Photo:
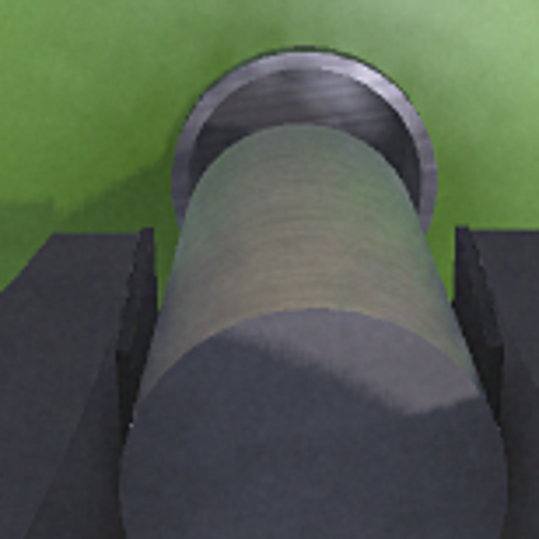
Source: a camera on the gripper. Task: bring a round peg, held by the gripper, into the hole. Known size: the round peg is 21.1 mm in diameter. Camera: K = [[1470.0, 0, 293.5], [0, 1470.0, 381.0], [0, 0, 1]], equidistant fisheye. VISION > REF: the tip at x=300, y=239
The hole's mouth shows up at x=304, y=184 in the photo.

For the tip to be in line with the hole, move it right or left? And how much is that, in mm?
right, 0.6 mm
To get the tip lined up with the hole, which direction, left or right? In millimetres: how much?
right, 0.6 mm
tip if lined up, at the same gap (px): x=306, y=211
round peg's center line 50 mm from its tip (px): x=311, y=452
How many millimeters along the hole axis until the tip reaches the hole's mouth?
Unclear when looking along the axis: about 0 to 15 mm. A look from the side would help.
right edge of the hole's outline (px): x=421, y=184
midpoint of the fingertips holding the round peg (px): x=305, y=335
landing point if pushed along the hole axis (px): x=298, y=210
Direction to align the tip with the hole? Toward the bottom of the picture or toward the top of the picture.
up
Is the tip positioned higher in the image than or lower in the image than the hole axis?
lower
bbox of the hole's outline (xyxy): [186, 67, 421, 297]
